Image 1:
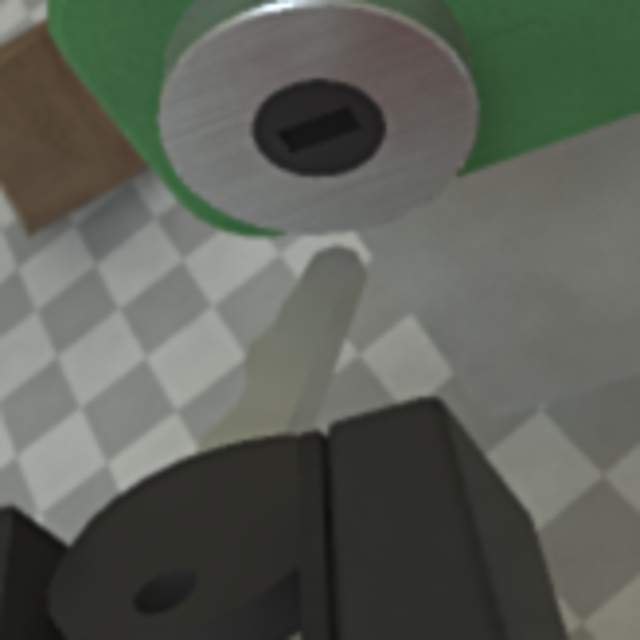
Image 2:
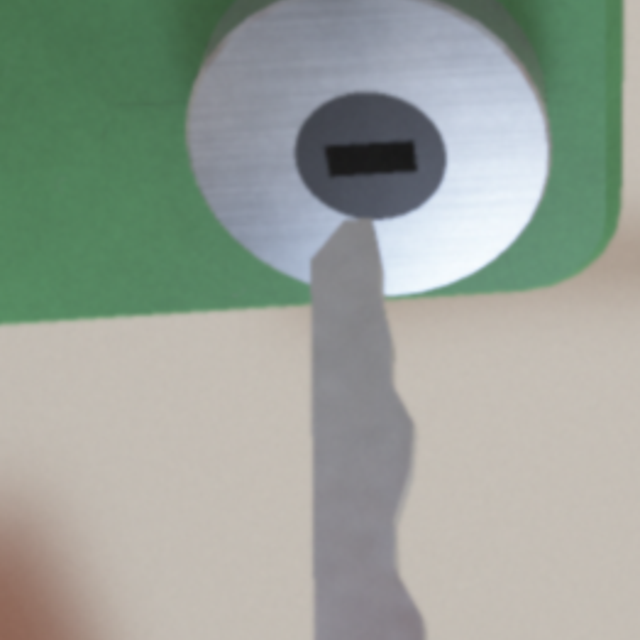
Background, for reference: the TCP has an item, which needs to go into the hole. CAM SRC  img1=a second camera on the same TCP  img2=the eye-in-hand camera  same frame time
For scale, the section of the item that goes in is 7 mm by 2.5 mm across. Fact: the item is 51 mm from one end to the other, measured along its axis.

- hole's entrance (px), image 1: (318,130)
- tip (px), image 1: (332,259)
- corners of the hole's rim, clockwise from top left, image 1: (275,132), (348,105), (362,128), (290,153)
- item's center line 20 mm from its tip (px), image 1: (283,374)
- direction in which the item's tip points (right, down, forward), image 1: [0.14, -0.26, 0.95]
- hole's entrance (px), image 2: (371,158)
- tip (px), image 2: (360,226)
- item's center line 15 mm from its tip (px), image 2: (365,419)
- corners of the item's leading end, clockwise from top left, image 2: (343,220), (371,217), (376,233), (348,235)
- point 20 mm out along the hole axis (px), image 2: (355,310)
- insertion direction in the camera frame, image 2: [-0.06, -0.64, 0.77]
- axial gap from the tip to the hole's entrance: 14 mm
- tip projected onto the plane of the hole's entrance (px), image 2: (370,128)
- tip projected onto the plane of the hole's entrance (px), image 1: (329,151)
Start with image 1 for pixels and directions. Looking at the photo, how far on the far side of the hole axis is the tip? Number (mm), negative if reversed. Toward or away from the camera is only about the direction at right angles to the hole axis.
3
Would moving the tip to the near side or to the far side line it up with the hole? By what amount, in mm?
3 mm to the near side
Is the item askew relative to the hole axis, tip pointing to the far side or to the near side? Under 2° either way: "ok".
far side
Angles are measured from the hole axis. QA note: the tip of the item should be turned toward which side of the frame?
Left
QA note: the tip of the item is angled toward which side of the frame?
Right
